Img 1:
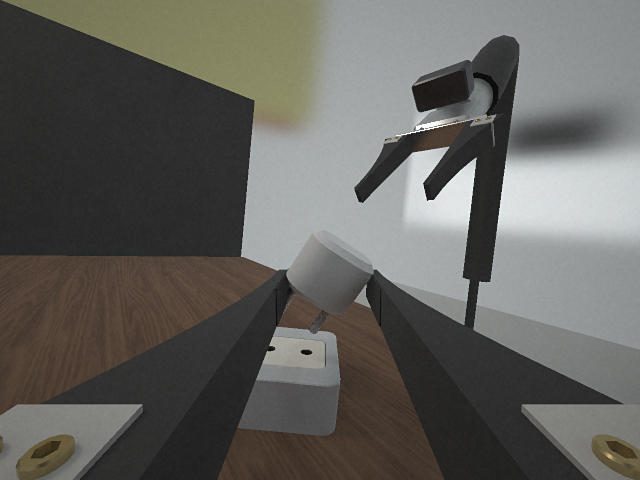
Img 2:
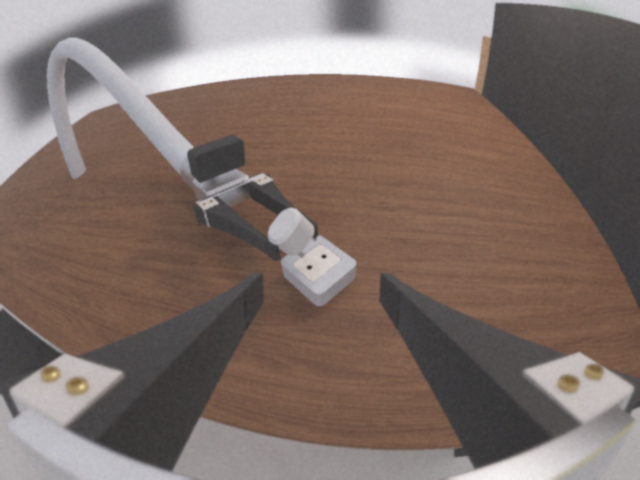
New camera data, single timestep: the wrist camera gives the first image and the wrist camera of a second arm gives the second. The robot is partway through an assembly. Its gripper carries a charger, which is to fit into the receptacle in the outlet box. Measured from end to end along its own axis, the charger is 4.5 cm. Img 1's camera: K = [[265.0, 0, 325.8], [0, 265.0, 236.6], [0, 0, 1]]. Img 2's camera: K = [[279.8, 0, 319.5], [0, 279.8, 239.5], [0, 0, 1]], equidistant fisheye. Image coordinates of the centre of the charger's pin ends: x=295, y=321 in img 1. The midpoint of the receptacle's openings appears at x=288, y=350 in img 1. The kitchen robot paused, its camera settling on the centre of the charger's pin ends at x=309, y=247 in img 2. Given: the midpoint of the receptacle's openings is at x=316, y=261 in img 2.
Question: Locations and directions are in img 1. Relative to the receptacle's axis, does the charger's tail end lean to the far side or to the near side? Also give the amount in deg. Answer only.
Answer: 11 deg to the near side
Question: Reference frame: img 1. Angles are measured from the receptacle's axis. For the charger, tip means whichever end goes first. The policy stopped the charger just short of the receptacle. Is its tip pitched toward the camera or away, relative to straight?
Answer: Its tip is pitched away from the camera.
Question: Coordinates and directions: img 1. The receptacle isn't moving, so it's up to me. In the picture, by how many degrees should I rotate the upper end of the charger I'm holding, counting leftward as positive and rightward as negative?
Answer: 26°
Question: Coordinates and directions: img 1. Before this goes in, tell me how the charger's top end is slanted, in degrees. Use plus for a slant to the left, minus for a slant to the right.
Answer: -26°
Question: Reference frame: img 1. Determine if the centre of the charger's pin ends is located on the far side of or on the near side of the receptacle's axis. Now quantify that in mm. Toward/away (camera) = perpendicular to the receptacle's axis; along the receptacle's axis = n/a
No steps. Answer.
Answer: 6.4 mm to the near side
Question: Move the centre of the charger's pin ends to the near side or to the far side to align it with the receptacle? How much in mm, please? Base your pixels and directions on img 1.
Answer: 6.4 mm to the far side
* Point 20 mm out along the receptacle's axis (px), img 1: x=291, y=311
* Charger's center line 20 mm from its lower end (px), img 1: x=317, y=289
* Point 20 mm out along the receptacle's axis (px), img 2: x=315, y=247
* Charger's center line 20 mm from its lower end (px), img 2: x=297, y=237
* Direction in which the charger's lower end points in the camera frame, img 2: [0.46, 0.45, 0.77]
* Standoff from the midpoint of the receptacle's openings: 17.5 mm
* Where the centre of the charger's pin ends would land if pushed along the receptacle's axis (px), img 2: x=310, y=260
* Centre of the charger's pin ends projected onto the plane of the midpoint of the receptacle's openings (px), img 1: x=292, y=356
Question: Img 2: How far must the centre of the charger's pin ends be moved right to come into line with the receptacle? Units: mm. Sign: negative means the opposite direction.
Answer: 6.2
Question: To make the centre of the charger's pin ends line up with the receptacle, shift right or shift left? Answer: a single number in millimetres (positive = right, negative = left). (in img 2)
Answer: 6.2
